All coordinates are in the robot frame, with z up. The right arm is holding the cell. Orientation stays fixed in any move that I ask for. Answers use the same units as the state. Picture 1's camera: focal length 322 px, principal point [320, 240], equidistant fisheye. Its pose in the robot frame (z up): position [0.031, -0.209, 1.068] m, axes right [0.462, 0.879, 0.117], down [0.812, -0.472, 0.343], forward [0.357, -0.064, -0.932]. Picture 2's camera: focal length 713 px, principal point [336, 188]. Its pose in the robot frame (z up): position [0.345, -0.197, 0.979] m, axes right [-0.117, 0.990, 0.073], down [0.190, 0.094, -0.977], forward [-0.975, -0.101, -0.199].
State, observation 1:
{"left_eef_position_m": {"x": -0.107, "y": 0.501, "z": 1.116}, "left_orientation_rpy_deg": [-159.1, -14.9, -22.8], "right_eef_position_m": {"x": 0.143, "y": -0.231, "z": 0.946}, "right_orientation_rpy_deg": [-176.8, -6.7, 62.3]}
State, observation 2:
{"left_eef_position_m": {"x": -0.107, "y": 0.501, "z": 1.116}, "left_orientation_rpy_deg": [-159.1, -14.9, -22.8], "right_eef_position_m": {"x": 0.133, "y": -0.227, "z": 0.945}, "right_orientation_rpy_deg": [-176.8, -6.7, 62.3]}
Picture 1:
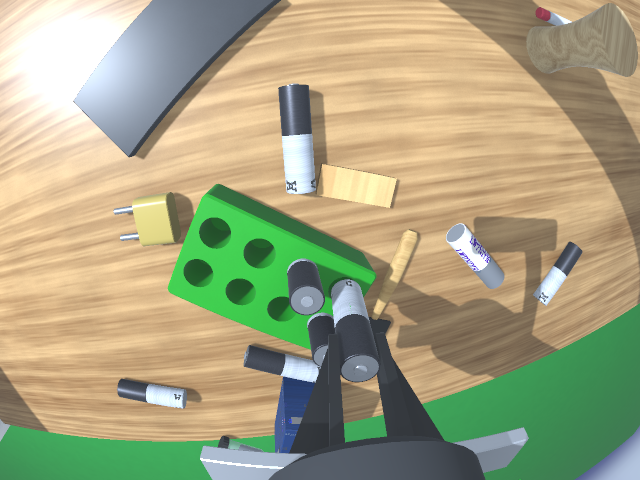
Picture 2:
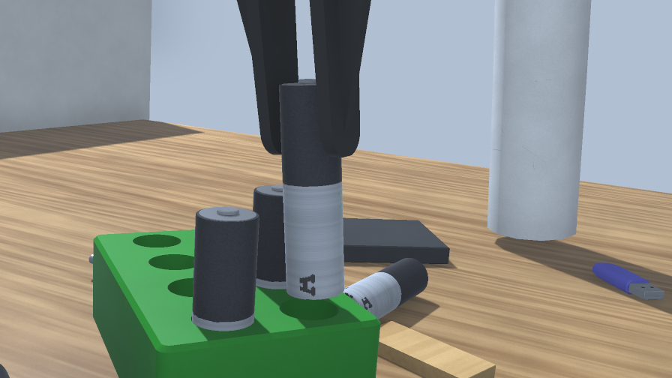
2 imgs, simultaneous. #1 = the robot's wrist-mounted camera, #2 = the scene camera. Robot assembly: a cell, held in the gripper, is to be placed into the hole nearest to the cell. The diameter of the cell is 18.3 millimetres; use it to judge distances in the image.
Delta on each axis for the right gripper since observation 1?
{"x": -0.010, "y": 0.004, "z": -0.001}
